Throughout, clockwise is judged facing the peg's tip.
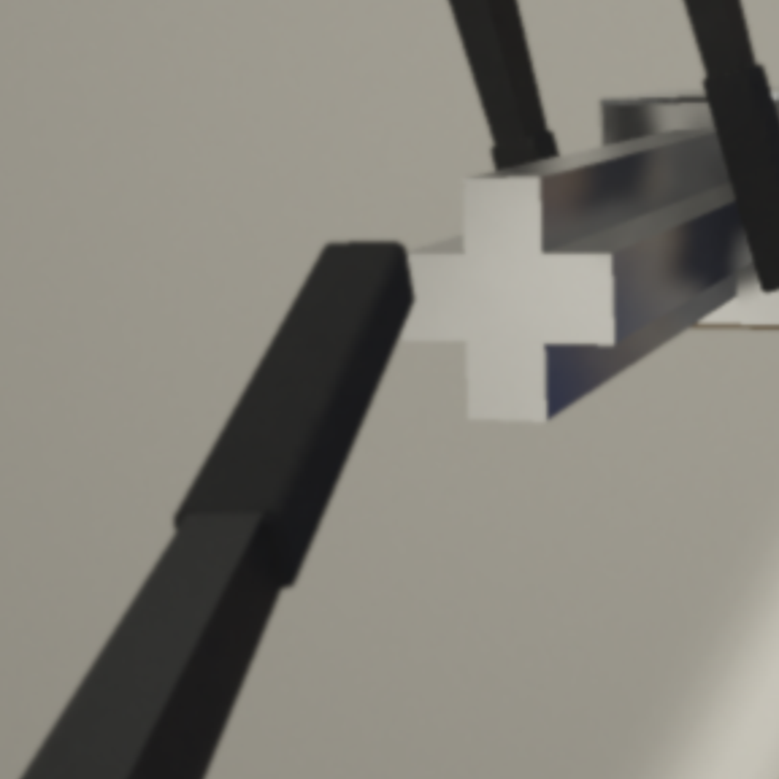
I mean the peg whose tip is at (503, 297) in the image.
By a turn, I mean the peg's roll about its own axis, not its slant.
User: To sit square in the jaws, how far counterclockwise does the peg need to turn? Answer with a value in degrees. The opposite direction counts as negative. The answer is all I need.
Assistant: 15
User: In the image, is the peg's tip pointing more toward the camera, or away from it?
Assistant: Toward
